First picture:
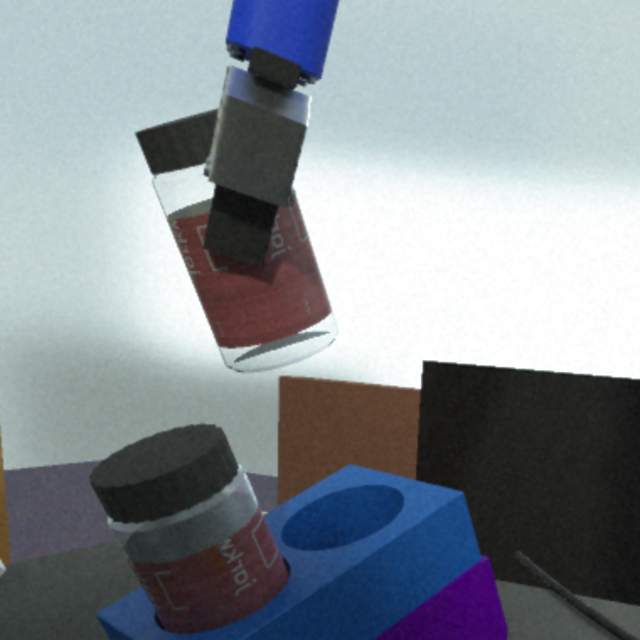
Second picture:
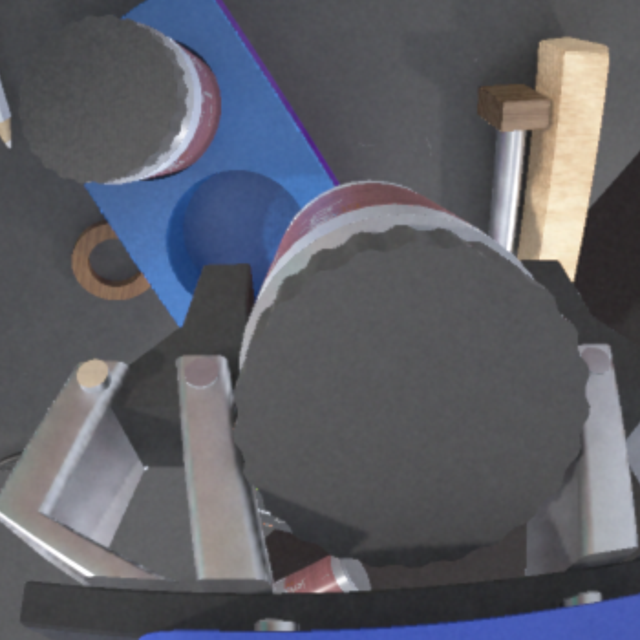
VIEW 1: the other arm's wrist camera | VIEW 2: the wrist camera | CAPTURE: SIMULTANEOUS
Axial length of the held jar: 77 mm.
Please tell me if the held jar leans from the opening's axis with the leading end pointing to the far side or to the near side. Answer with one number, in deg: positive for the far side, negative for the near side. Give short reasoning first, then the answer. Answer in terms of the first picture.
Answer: If it were straight, the held jar would be seen about 77° from end-on
It's seen about 75° from end-on
Its tail end leans 77 - 75 = 2° to the near side, so its leading end points to the far side
Final answer: +2
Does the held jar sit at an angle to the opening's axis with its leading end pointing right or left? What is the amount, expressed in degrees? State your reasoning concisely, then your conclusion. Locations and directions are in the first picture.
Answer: Leading end at (284, 351)
50 mm back along its center line: (231, 206)
If it were straight, that would be at (231, 206)
The difference has a component of 0.7 px right
At about 3.04 px/mm, that's 0.7 / 3.04 = 0.2 mm
Its tail end leans asin(0.2 / 50) = 0° that way
Final answer: 0°
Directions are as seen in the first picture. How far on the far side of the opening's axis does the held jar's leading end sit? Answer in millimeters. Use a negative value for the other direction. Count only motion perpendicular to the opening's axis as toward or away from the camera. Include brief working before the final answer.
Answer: Leading end at (284, 351), opening at (342, 516)
Gap along the axis ≈ 52.5 mm
Pushed straight in, it lands at (330, 478)
Its miss has a component of 39.3 px to the far side
Scale that way ≈ 1.05 px/mm
Offset = 39.3 / 1.05 = 37.4 mm
Final answer: +37.4
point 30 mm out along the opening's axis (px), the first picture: (314, 440)
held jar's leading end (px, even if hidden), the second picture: (369, 273)
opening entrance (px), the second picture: (236, 242)
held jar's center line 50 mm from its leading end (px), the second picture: (392, 345)
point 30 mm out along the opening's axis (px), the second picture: (222, 260)
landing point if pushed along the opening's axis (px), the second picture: (354, 237)
